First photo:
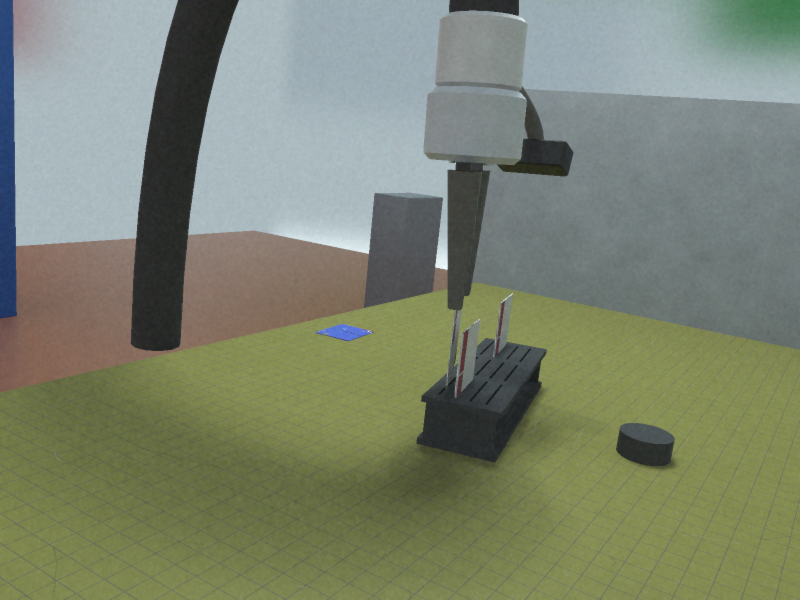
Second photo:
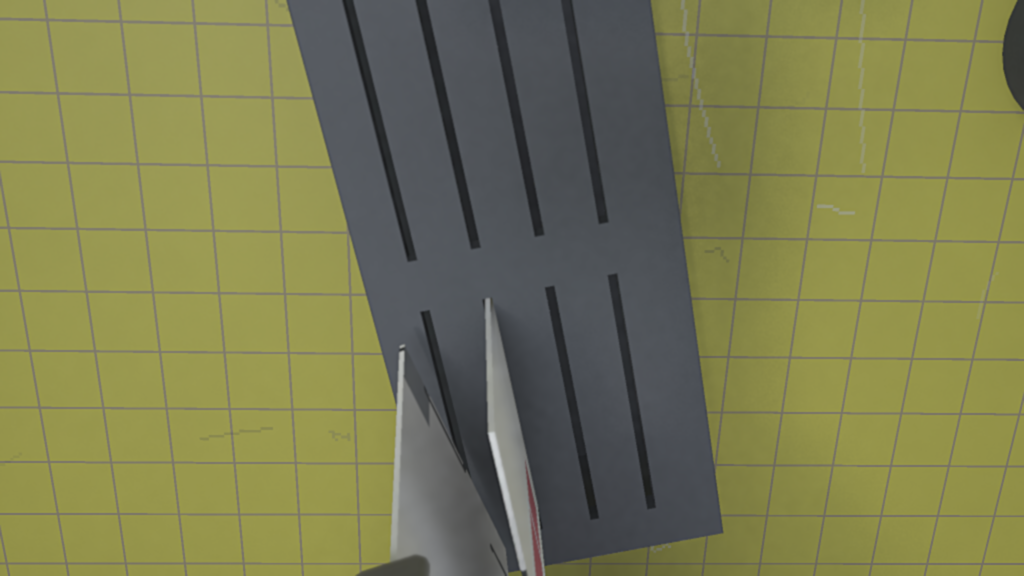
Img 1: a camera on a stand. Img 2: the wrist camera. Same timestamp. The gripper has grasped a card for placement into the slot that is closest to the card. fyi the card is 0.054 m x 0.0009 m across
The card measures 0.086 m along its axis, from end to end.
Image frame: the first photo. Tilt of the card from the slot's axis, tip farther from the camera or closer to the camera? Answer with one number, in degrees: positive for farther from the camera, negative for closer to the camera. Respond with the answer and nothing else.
7

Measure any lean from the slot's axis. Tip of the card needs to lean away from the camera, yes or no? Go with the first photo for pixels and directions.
No

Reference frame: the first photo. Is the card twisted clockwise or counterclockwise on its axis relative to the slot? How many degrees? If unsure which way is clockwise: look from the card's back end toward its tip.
Counterclockwise, 9°

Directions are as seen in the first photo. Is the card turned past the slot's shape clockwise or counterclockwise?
counterclockwise

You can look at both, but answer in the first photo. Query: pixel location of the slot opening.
[448, 384]

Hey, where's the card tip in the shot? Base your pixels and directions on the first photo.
[450, 374]

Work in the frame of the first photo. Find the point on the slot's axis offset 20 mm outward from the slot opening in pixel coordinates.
[451, 360]

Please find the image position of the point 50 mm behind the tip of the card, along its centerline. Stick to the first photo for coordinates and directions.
[457, 316]

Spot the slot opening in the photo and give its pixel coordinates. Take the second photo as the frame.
[454, 431]

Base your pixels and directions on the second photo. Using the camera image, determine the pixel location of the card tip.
[456, 453]

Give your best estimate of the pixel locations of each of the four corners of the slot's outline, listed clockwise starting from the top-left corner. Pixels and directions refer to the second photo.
[420, 313], [430, 311], [486, 537], [477, 539]

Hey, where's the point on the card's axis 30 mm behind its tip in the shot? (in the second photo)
[461, 560]

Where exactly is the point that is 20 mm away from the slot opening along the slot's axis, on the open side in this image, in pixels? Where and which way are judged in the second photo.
[452, 484]

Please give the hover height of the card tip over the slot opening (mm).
8.7 mm

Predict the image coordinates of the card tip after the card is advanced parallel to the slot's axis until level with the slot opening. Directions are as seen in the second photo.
[456, 431]

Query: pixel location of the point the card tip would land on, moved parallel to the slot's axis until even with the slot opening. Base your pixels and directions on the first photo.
[449, 384]

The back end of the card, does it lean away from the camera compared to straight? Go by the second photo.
Yes

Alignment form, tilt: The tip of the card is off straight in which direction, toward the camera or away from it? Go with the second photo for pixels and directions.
The tip is off straight by 6° toward the camera.
